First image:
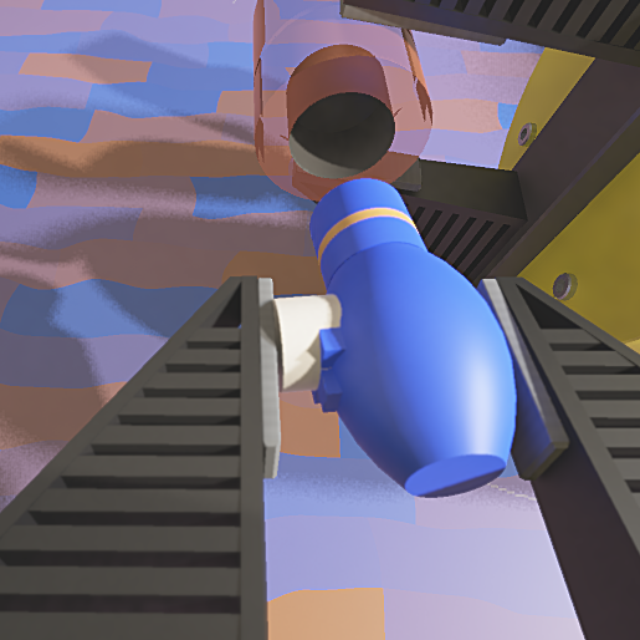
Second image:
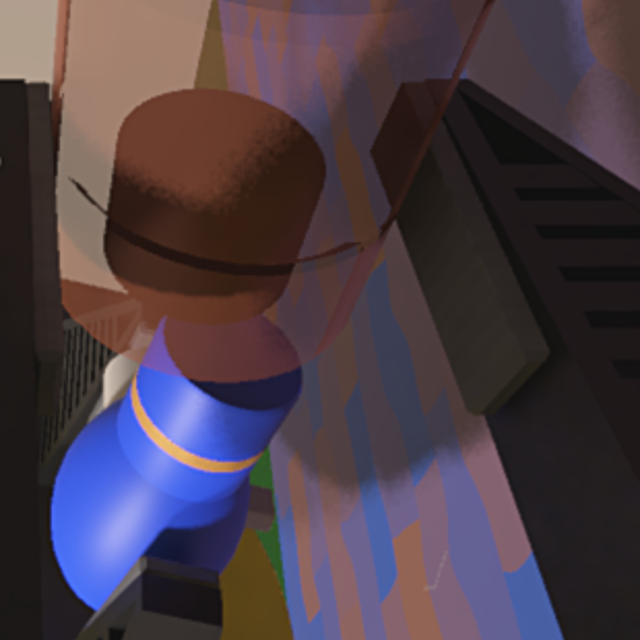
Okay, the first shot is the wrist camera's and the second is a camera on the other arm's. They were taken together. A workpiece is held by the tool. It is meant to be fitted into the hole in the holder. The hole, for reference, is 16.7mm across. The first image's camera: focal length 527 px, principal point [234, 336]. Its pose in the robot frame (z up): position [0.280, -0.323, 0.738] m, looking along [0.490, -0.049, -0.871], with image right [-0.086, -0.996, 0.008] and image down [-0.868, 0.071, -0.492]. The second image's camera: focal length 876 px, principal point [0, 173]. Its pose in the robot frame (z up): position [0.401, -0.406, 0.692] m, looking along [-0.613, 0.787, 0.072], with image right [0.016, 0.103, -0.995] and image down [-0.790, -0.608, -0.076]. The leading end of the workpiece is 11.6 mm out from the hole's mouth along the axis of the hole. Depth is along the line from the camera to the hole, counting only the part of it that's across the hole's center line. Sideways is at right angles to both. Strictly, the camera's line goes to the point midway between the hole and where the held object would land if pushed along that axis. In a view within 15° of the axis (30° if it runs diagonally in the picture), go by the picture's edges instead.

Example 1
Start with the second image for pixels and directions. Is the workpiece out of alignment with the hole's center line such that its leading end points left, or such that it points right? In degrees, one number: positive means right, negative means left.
8

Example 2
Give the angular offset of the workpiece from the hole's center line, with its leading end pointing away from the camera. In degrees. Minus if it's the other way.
8
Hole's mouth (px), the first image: [341, 139]
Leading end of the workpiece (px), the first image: [354, 217]
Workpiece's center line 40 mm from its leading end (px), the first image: [441, 443]
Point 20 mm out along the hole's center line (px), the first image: [354, 235]
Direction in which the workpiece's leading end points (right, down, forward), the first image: [-0.09, -0.76, 0.64]
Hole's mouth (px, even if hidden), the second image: [195, 249]
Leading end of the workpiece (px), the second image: [232, 350]
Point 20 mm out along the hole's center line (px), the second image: [164, 376]
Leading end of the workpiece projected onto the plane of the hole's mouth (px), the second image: [258, 272]
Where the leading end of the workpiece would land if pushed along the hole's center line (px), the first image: [347, 165]

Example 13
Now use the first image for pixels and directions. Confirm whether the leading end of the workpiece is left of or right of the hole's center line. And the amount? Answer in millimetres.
Right, 0.4 mm
